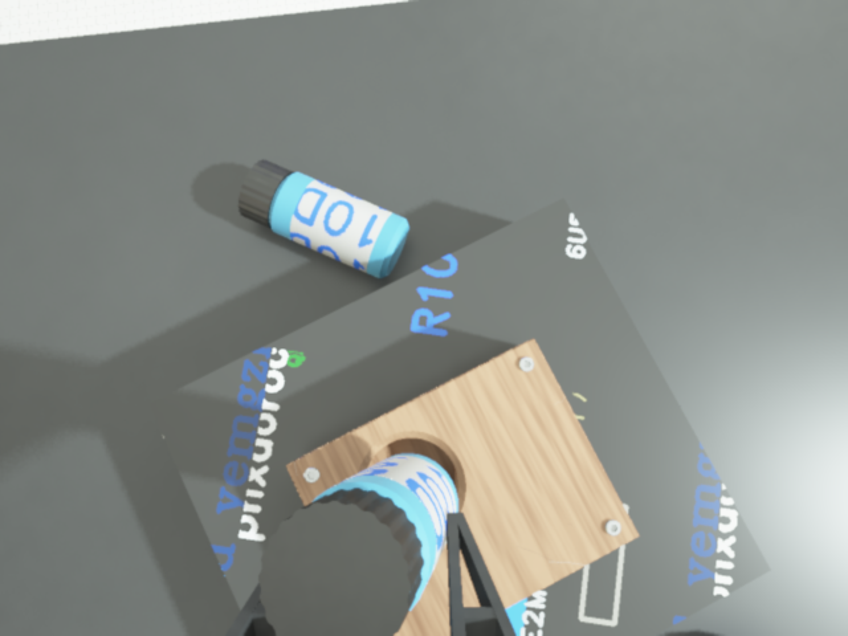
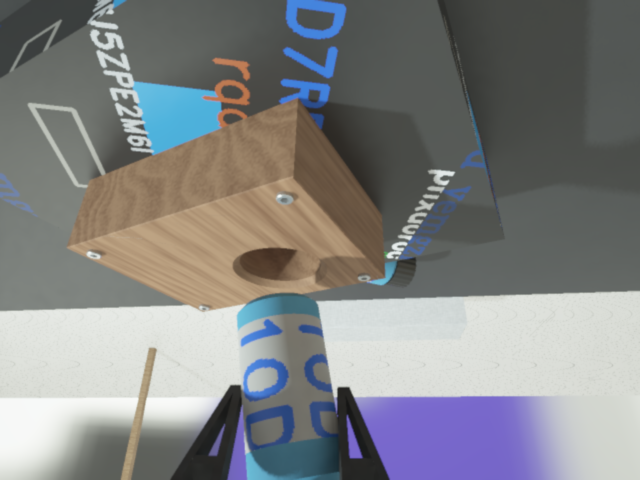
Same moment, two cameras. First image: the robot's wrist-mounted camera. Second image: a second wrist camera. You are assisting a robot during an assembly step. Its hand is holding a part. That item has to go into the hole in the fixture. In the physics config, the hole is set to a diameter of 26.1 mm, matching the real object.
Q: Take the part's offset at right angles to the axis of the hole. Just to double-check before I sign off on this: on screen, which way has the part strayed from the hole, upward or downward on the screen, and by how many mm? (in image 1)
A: Downward, 2 mm
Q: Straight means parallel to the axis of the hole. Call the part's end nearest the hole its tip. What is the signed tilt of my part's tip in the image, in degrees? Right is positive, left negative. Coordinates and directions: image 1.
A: 10°
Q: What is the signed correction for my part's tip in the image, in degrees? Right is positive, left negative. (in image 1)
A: -10°
